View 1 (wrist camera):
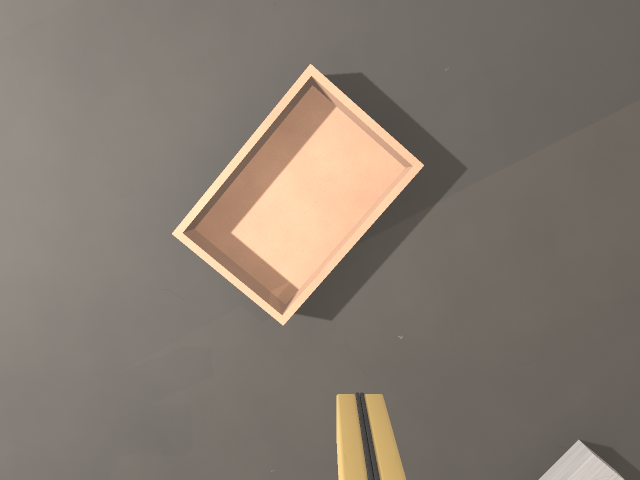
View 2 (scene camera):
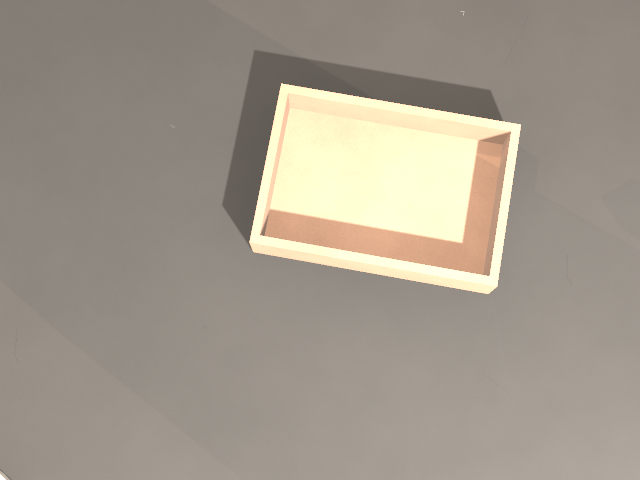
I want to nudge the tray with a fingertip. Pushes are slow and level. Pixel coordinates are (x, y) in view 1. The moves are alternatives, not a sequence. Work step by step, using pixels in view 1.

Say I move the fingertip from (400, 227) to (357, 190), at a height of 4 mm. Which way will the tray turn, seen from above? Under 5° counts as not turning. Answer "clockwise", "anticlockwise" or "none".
Center of mass: (298, 198)
Looking along the push, its line passes 25 mm right of the center of mass.
Pushing on the right turns it counterclockwise.
Answer: anticlockwise

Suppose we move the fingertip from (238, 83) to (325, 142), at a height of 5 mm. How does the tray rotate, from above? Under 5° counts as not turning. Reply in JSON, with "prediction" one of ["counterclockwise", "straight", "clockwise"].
Center of mass: (298, 198)
Looking along the push, its line passes 34 mm left of the center of mass.
Pushing on the left turns it clockwise.
Answer: {"prediction": "clockwise"}

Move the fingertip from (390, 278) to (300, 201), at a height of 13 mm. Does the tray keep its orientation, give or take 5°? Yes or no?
Center of mass: (298, 198)
The line of the push goes through the center of mass.
That leaves almost no lever to turn it.
Answer: Yes
